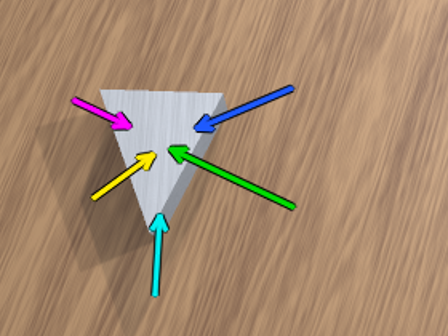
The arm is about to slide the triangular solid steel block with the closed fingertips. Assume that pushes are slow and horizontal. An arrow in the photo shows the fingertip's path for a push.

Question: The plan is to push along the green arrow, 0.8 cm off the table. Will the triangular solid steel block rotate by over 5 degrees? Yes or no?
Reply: No
